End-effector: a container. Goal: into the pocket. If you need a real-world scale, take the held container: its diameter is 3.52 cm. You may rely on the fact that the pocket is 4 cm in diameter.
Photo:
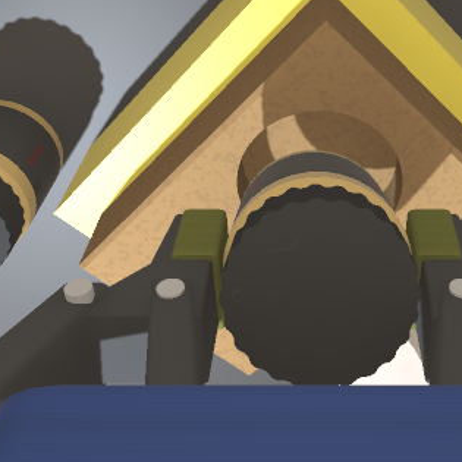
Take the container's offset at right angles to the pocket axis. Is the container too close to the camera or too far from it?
Too far
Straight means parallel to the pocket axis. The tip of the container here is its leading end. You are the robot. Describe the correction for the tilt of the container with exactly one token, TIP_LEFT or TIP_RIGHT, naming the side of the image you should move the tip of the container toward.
TIP_RIGHT
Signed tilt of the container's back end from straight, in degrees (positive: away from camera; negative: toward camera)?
-21°
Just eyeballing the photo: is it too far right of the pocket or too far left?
It's too far left.
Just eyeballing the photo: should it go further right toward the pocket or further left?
It should go further right.
